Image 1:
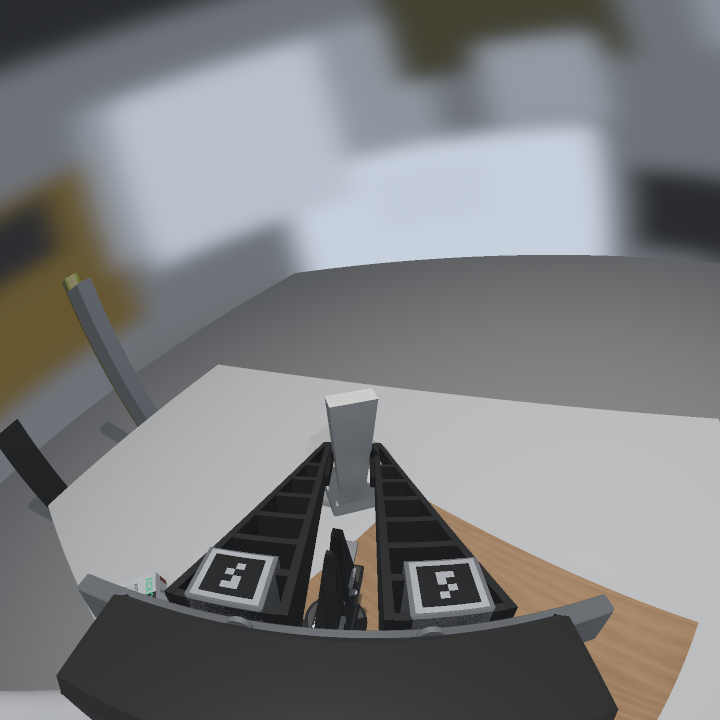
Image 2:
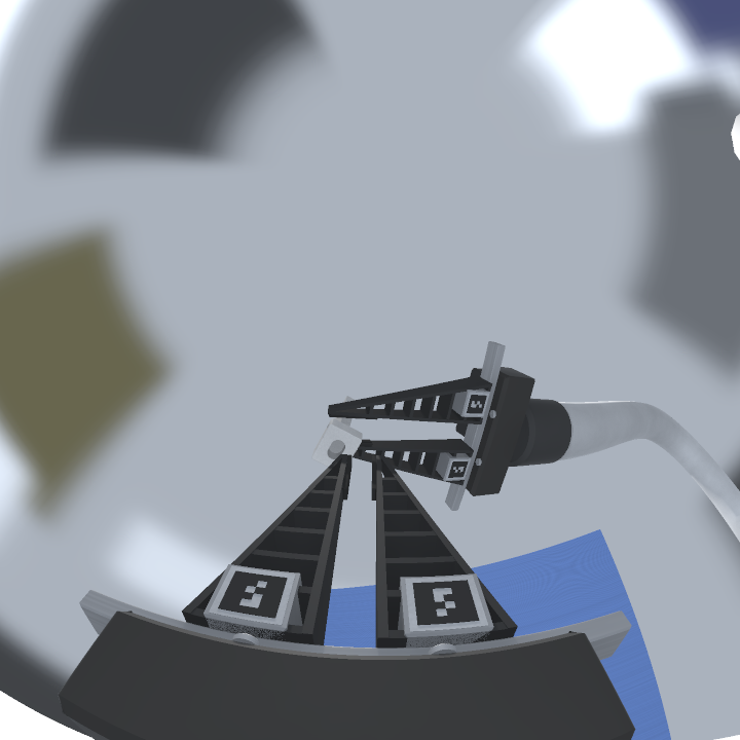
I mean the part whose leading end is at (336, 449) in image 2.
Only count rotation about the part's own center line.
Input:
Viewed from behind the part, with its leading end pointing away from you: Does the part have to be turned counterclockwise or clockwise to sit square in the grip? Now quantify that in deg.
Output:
clockwise, 19.0°
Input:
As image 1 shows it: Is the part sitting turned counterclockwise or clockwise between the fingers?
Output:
counterclockwise
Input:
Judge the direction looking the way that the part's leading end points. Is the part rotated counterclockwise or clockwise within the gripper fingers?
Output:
counterclockwise
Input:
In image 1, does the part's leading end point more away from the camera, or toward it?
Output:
away
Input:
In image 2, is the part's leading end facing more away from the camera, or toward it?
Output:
toward
